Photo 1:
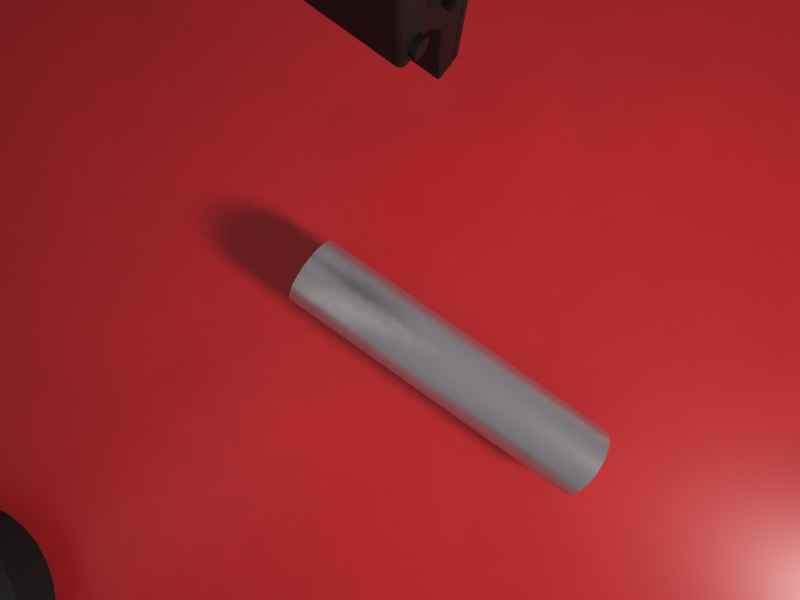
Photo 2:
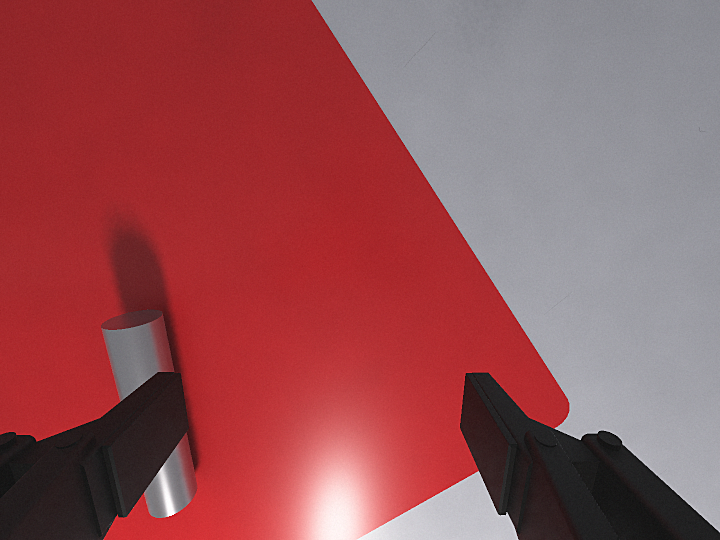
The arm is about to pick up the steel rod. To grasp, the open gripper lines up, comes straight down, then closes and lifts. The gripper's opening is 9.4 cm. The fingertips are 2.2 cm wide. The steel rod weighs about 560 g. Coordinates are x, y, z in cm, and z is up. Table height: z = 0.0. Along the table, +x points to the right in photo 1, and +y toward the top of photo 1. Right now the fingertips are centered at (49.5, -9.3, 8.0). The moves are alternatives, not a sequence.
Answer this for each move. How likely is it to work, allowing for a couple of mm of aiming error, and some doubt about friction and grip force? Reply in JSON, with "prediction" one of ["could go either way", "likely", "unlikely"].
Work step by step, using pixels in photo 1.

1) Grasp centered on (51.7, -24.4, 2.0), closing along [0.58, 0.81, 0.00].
Open fingertips: (483, 561) and (631, 337)
Their height above the table: 2.0 cm
Way in: clear.
The fingers overlap it by 0.7 cm from their tips.
They meet a corner or a slope.
That's too steep for friction to hold.
Answer: {"prediction": "unlikely"}

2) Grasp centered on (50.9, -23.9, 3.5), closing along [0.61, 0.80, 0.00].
Open fingertips: (462, 562) and (632, 322)
Their height above the table: 3.5 cm
Way in: clear.
Between the pads: nothing. They close 0.8 cm short of it.
Answer: {"prediction": "unlikely"}

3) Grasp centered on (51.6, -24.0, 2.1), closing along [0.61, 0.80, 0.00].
Open fingertips: (478, 546) and (633, 326)
Their height above the table: 2.1 cm
Way in: clear.
The fingers overlap it by 0.6 cm from their tips.
They meet a corner or a slope.
That's too steep for friction to hold.
Answer: {"prediction": "unlikely"}

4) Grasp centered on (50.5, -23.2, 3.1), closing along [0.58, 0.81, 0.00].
Open fingertips: (451, 533) and (609, 299)
Their height above the table: 3.1 cm
Way in: clear.
Between the pads: nothing. They close 0.3 cm short of it.
Answer: {"prediction": "unlikely"}

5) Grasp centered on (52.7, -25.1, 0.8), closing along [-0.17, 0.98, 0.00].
Open fingertips: (550, 336) and (603, 590)
Their height above the table: 0.8 cm
Way in: clear.
The fingers overlap it by 1.9 cm from their tips.
They meet a corner or a slope.
That's too steep for friction to hold.
Answer: {"prediction": "unlikely"}
